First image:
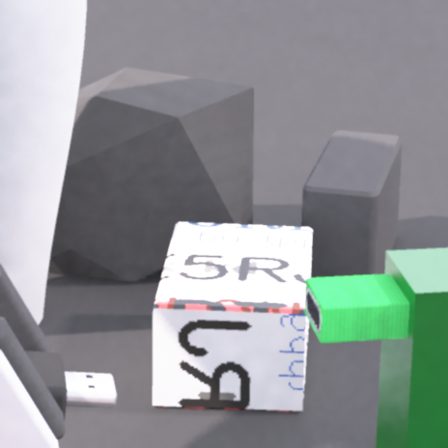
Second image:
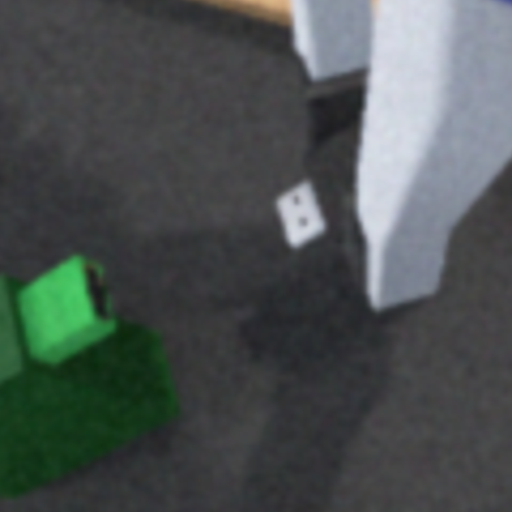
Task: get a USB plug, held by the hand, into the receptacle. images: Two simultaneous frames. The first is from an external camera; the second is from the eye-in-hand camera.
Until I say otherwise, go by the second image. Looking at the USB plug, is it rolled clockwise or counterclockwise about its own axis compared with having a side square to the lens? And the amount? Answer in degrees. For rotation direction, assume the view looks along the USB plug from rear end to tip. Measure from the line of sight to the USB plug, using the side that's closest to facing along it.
Unclear from this view: somewhere between 48° clockwise and 13° clockwise. A closer look or another angle would help.
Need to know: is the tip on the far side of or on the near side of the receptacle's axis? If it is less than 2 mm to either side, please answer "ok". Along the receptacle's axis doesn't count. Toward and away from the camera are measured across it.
Far side
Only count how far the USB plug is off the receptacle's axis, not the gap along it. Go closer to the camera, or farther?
Closer.
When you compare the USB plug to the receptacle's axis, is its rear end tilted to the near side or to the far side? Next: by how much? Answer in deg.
7° to the near side
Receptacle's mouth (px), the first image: [313, 310]
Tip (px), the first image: [113, 391]
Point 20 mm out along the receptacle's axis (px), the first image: [172, 318]
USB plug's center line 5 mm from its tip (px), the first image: [77, 389]
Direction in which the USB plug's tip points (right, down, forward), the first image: [0.96, 0.08, 0.26]
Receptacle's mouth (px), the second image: [96, 292]
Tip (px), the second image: [287, 223]
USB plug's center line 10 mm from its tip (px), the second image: [340, 191]
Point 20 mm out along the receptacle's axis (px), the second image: [202, 229]
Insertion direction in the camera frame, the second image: [-0.82, 0.48, 0.32]
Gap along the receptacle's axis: 28.2 mm
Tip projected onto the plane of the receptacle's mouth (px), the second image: [139, 308]
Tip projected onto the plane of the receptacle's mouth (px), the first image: [310, 378]
